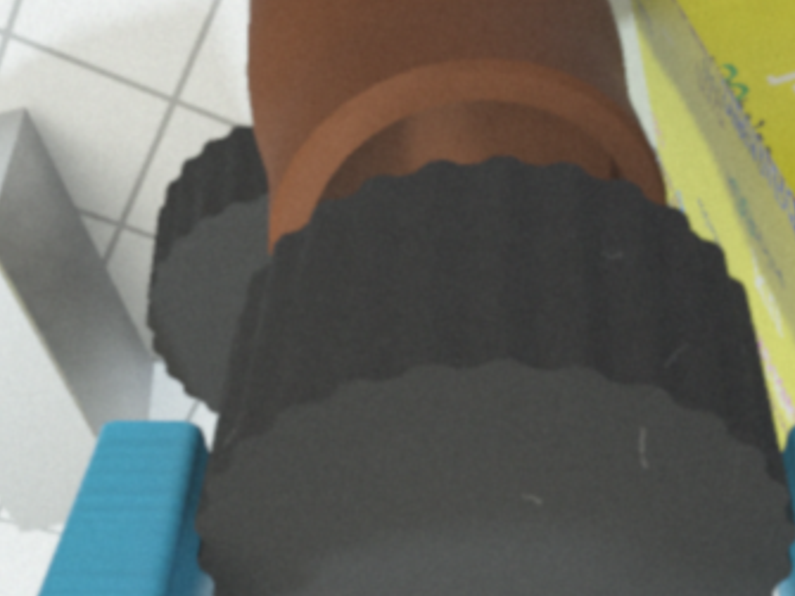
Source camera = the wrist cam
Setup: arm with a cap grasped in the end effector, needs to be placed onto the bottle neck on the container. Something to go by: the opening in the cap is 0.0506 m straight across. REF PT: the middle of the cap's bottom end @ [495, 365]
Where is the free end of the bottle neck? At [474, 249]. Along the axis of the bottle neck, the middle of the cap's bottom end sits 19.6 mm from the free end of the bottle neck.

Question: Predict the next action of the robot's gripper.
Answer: Swing the cap's back end 9° right and 4° toward the camera, pivoting on its leading end. Shift the cap 2 mm toward the camera. Then guide it straight on.
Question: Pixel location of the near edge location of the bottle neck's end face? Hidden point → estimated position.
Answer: [436, 76]
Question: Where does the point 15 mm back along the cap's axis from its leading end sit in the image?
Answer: [495, 472]
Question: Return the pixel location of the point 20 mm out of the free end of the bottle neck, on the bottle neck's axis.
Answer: [497, 354]
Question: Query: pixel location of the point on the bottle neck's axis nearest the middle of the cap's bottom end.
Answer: [496, 352]
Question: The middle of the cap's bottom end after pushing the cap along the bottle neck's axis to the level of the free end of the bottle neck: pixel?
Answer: [473, 262]
